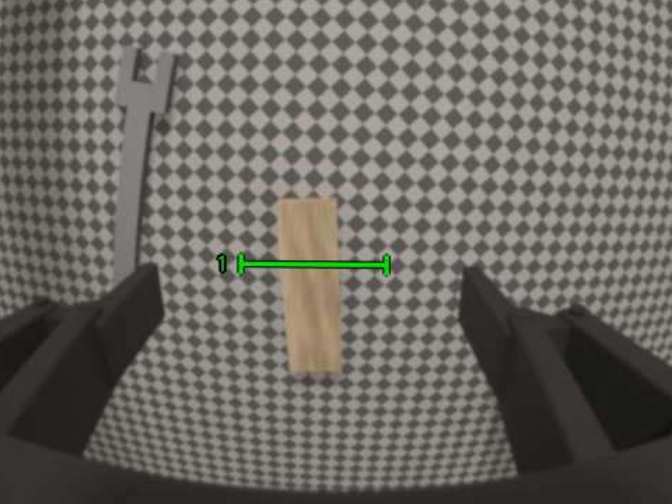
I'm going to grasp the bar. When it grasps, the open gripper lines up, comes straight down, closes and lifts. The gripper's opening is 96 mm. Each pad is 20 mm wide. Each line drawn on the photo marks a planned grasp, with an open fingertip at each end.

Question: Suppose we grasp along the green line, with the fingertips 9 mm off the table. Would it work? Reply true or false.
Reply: true
